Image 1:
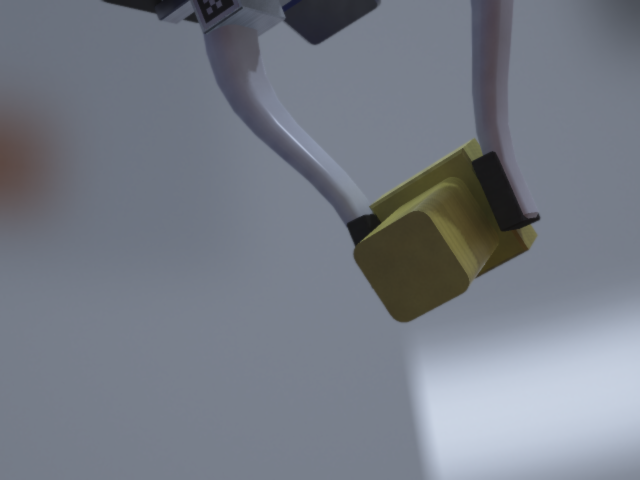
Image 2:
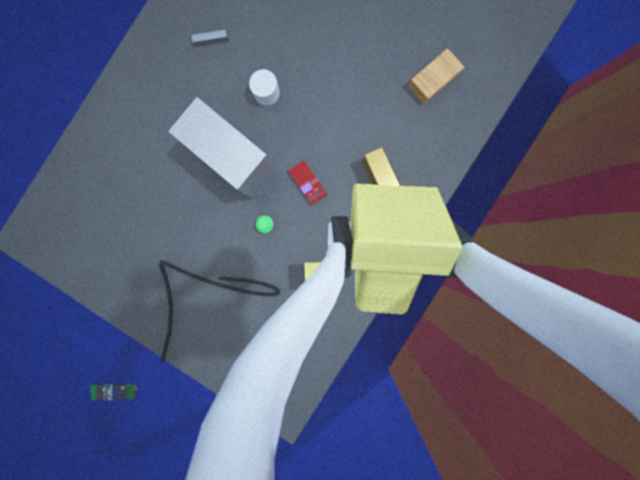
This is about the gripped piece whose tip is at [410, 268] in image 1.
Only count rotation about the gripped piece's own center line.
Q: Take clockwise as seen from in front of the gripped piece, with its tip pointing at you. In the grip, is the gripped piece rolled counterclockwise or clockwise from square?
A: counterclockwise

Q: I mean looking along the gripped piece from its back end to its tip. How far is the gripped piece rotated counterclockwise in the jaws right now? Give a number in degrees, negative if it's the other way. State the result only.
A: -5

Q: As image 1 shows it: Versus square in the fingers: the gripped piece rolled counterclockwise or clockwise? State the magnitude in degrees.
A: counterclockwise, 5°
